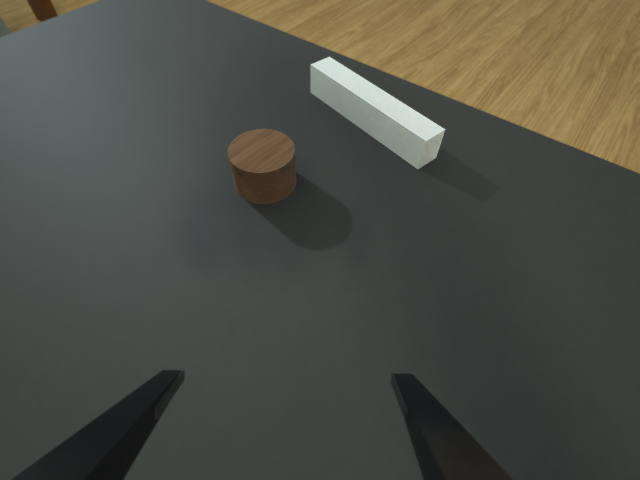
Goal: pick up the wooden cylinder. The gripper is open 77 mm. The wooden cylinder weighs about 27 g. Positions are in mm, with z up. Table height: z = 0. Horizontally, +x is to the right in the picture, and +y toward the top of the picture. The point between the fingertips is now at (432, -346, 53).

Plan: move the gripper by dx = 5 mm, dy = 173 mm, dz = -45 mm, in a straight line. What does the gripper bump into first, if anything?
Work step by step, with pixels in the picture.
Path of the gripper's tip: (287, 375) to (309, 158)
Height above the table: 53 mm to 8 mm
After 140 mm, a finger hits the wooden cylinder at (247, 181).
Answer: The wooden cylinder
